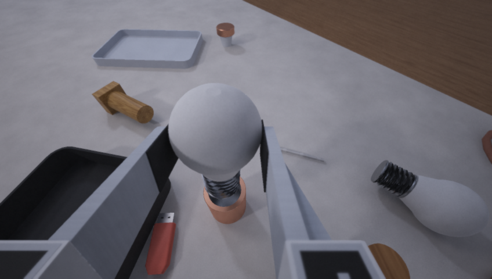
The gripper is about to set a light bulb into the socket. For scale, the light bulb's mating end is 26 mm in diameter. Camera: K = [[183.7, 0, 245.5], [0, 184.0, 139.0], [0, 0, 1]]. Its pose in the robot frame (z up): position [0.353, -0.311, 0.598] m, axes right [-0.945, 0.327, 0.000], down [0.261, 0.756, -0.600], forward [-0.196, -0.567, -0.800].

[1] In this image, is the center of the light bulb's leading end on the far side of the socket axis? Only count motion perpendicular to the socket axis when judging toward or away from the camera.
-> no

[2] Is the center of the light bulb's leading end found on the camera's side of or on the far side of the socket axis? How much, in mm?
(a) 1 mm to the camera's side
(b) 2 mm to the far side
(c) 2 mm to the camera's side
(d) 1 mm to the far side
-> c

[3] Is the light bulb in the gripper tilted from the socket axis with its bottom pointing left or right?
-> left

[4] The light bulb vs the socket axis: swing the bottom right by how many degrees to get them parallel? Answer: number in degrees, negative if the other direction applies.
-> 4.1

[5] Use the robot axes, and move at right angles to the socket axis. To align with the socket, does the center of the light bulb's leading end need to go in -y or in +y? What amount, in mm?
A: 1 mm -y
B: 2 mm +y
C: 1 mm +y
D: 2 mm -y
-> D

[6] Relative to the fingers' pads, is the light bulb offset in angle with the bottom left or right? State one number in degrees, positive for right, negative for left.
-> -2.6

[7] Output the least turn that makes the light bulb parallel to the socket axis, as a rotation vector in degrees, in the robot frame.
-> [-4, 4, 0]

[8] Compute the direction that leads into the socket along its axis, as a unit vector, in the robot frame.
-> [0.00, 0.00, -1.00]

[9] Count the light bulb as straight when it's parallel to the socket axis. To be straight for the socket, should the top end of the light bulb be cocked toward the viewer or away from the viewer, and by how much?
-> Toward the viewer, 4.3°

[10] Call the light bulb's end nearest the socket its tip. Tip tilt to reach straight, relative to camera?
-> 4.3° away from the camera.
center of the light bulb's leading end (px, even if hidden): (222, 183)
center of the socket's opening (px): (224, 189)
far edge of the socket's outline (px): (221, 175)
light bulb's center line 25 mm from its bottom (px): (220, 163)
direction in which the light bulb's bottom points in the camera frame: [-0.05, 0.67, 0.74]
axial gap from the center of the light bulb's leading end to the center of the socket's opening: 18 mm
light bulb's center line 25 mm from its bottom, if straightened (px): (218, 166)
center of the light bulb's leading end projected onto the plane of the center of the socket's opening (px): (224, 192)
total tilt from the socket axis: 5.9 degrees
